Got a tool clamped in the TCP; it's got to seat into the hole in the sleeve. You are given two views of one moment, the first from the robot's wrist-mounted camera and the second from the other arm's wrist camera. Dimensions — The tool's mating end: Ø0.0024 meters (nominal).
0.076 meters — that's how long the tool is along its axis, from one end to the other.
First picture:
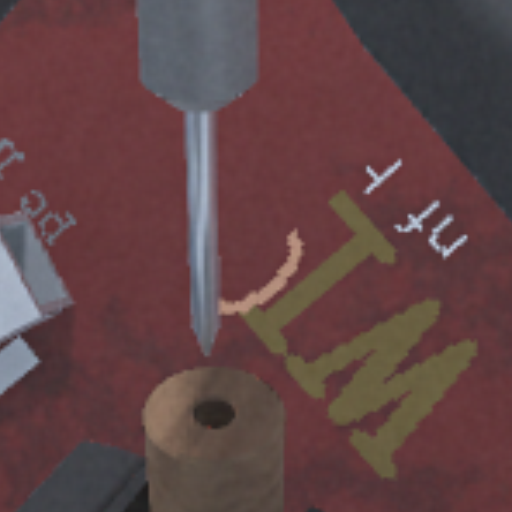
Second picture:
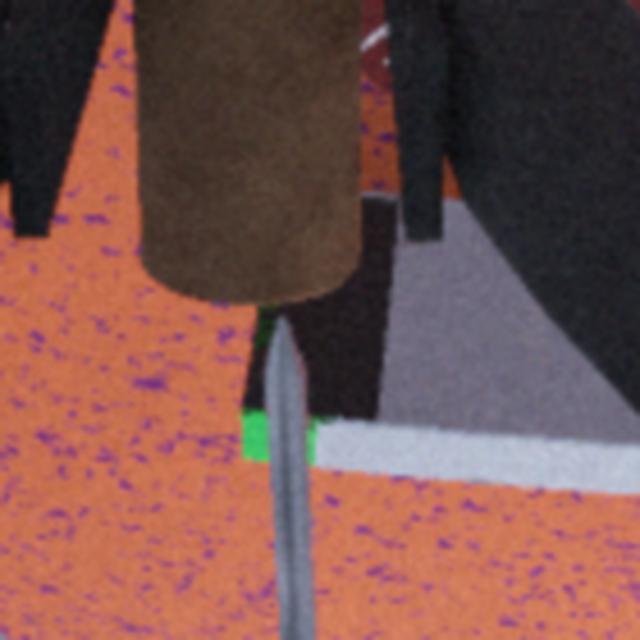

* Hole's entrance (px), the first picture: (214, 411)
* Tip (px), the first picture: (206, 355)
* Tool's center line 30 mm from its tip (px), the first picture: (198, 45)
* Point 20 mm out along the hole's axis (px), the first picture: (210, 233)
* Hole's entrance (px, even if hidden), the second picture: (250, 264)
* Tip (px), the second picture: (281, 317)
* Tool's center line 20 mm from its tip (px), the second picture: (296, 596)
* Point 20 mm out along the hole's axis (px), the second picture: (255, 570)
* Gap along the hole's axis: 4.2 mm
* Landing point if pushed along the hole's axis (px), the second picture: (281, 249)
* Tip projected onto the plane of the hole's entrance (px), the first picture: (207, 389)

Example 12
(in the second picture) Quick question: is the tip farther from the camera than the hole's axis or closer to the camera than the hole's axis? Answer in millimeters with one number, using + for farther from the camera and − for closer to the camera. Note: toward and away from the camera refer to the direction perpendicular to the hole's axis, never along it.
+2.1

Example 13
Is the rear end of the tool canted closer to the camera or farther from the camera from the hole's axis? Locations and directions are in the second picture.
Farther

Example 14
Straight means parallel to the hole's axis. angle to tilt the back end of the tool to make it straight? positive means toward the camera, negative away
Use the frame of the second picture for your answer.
+4°
